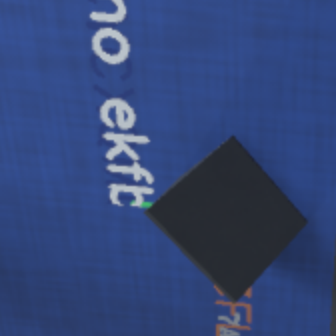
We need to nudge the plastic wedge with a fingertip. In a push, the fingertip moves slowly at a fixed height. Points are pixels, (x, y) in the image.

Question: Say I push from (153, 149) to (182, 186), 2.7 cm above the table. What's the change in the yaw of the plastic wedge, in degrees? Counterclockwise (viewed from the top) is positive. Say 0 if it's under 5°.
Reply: 0
